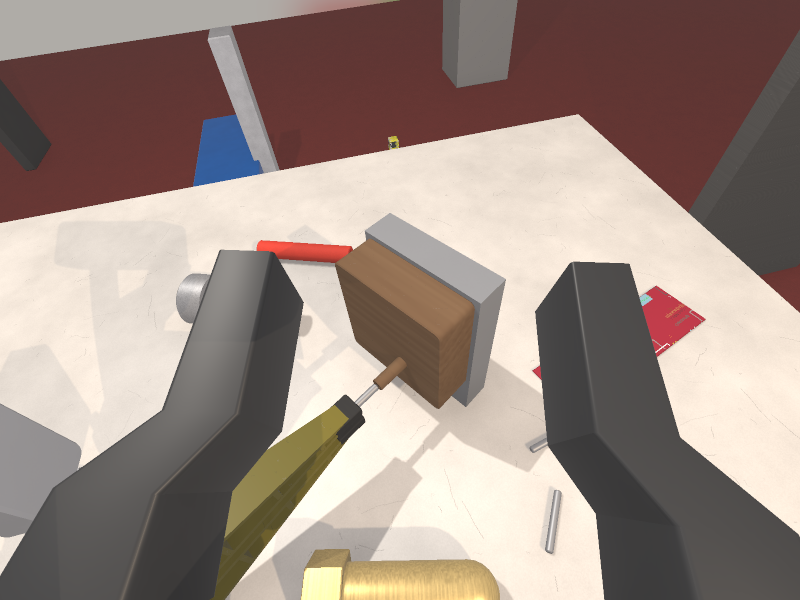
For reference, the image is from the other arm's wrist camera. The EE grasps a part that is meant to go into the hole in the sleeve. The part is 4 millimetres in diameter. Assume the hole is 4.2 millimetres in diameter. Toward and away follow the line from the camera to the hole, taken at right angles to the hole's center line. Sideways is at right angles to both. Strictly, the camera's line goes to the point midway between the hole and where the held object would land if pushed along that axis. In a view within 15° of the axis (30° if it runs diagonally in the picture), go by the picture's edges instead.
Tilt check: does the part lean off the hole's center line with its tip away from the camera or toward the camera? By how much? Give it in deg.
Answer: Can't tell exactly from this view: somewhere between 12° toward and 19° away. I'd look again from closer, or from another side.
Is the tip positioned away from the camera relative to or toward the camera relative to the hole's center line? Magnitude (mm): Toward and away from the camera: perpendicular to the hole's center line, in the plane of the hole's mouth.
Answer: 0.9 mm away
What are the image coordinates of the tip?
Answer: (376, 386)
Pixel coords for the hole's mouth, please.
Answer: (377, 385)
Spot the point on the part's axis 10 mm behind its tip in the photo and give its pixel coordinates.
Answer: (362, 399)
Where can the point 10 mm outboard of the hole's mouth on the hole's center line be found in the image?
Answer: (363, 398)
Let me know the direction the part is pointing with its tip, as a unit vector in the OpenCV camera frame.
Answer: [0.69, -0.59, 0.42]
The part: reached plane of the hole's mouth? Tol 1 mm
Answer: Yes
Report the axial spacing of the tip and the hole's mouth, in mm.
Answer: 0.1
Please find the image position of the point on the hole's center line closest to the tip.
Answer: (377, 385)
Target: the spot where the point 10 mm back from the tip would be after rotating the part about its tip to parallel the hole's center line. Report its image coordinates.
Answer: (362, 399)
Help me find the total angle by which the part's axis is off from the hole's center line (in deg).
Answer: 0
